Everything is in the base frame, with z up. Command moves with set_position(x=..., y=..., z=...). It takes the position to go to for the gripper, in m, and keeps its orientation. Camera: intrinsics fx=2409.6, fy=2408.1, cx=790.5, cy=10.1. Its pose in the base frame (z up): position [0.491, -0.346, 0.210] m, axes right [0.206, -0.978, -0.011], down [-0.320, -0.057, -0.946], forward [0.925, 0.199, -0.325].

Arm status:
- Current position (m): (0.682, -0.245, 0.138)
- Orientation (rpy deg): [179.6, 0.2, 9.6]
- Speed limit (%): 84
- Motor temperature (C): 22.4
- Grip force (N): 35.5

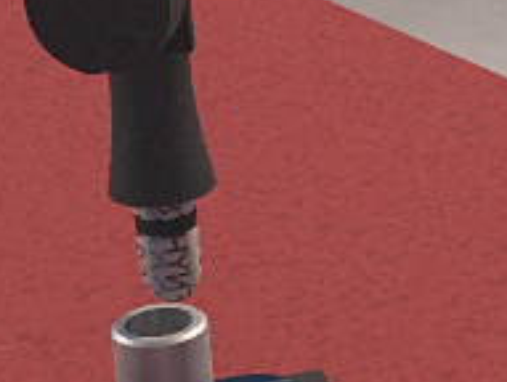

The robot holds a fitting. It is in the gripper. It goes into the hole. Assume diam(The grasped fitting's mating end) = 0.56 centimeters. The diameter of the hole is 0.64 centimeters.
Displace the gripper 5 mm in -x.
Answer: set_position(x=0.677, y=-0.245, z=0.138)
